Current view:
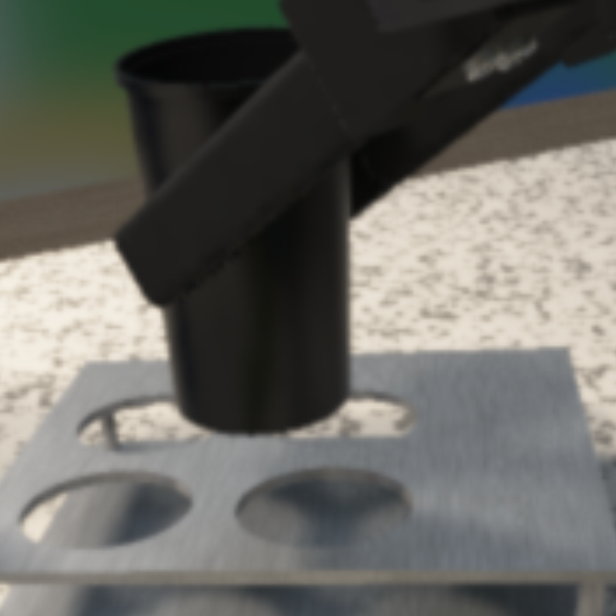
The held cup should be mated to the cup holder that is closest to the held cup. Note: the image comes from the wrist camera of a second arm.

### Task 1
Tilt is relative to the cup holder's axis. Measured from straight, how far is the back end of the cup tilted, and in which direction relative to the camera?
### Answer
6°, toward the camera

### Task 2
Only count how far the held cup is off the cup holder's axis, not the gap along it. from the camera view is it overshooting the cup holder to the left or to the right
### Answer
to the left

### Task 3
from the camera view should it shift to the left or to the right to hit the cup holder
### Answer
to the right
